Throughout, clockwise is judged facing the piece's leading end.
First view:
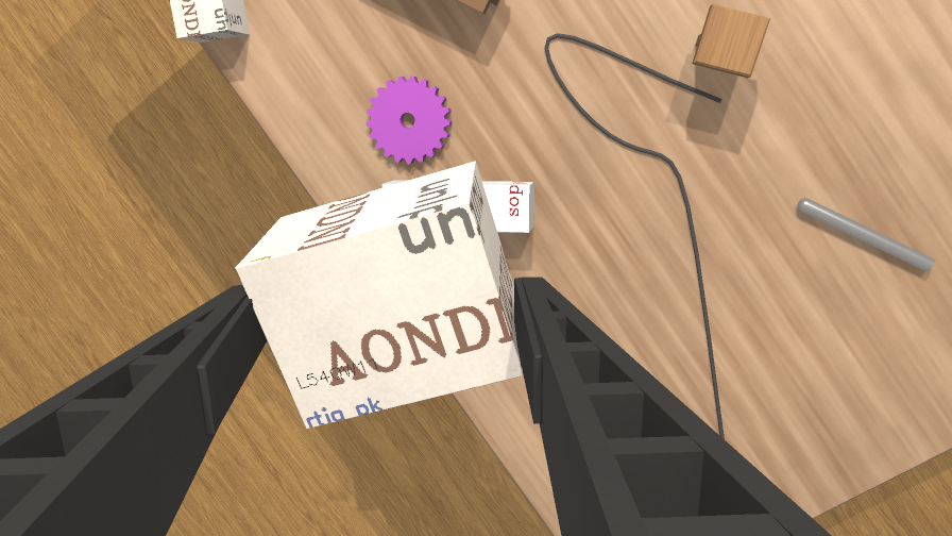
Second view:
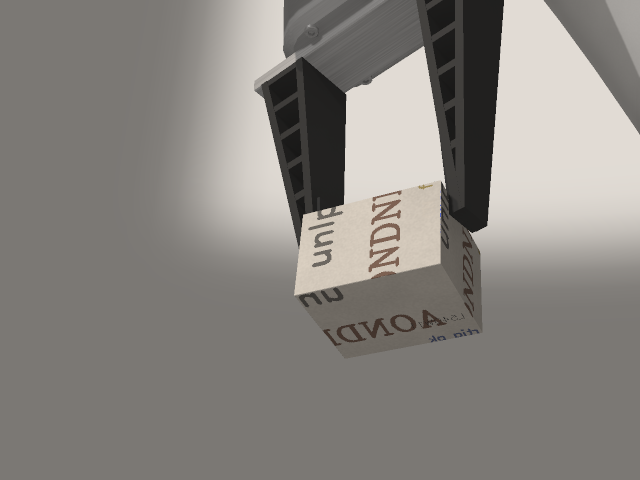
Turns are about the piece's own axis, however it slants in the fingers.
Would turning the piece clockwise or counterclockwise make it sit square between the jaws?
counterclockwise
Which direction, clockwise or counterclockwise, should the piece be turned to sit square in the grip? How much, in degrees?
counterclockwise, 16 degrees
